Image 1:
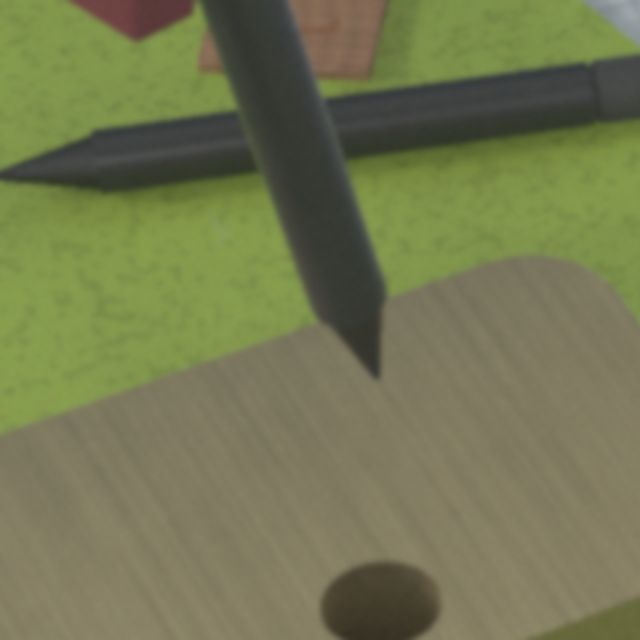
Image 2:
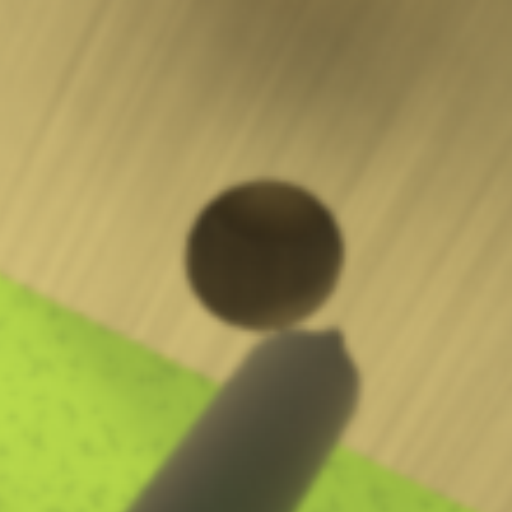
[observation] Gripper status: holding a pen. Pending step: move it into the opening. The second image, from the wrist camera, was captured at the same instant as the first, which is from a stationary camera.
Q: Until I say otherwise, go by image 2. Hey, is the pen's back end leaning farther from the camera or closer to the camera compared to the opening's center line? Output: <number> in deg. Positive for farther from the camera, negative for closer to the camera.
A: -0.7
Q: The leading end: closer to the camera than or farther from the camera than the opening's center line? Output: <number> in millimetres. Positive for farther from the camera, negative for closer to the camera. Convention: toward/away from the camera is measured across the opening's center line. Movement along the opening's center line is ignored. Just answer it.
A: -2.6
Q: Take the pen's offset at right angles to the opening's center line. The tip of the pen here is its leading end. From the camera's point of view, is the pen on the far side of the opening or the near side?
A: The near side
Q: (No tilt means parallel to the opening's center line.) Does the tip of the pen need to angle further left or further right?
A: Further left
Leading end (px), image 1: (376, 377)
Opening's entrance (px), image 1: (381, 604)
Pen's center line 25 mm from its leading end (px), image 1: (326, 234)
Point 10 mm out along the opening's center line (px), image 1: (372, 544)
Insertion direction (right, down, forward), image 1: [-0.02, 0.65, 0.76]
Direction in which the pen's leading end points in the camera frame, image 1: [0.09, 0.54, 0.84]
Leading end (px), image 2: (336, 333)
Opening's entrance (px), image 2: (263, 256)
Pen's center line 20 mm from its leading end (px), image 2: (282, 412)
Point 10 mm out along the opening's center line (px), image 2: (259, 288)
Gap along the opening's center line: 30.1 mm
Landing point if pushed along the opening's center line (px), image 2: (339, 231)
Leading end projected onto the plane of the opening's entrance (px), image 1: (400, 563)
